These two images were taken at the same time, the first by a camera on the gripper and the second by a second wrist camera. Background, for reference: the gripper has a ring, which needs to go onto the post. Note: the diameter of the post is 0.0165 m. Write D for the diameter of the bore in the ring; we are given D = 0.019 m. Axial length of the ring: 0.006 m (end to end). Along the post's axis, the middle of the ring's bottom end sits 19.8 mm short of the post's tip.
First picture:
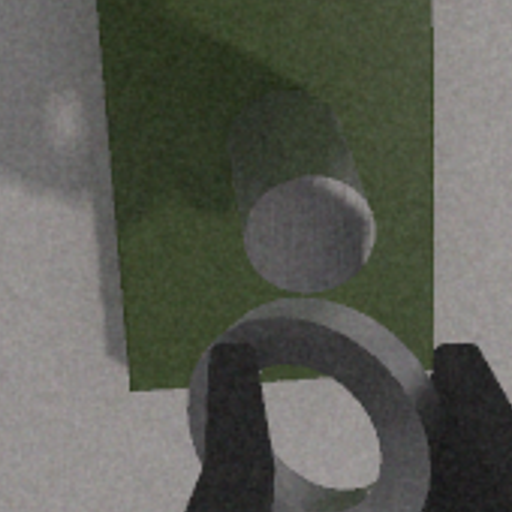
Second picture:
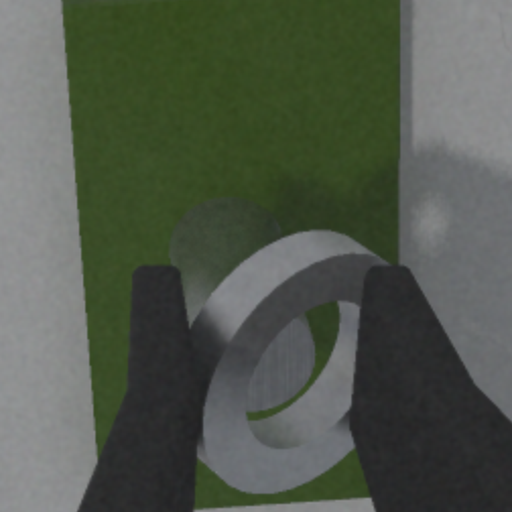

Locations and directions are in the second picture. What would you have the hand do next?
Swing the ring's back end 30° left and 11° towards the camera, pivoting on its leading end. Shift the ring 3.3 mm left and 13.8 mm away from the camera. Then slide it straight on.
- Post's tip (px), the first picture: (309, 235)
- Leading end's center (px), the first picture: (325, 417)
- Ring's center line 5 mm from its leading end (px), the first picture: (308, 435)
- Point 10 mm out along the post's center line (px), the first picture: (319, 272)
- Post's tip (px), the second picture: (251, 358)
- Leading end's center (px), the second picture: (277, 349)
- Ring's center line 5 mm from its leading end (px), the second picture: (305, 371)
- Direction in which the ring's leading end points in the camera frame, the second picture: [-0.53, -0.37, 0.76]
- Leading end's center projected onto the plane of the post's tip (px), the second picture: (255, 262)
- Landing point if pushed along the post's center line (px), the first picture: (306, 333)

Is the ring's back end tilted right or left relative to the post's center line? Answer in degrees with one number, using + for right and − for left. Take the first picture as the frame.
-30

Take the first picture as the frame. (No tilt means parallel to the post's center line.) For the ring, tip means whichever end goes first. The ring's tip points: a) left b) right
b
